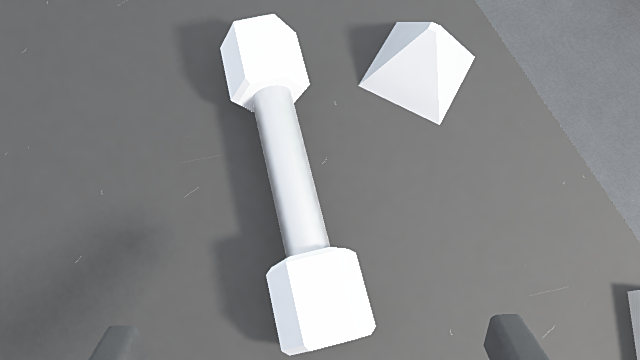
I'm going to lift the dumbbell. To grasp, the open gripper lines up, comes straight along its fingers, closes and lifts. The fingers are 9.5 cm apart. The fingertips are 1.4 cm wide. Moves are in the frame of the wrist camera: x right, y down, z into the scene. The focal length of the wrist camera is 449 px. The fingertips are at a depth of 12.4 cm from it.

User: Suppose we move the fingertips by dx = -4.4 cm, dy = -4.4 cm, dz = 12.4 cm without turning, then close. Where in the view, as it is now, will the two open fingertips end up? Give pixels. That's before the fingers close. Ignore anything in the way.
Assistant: (151, 181) and (324, 176)

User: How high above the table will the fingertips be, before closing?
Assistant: 2.5 cm

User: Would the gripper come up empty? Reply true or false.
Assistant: false

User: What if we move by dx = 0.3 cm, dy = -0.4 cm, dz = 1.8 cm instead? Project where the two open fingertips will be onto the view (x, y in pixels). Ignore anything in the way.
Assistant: (174, 308) and (474, 299)
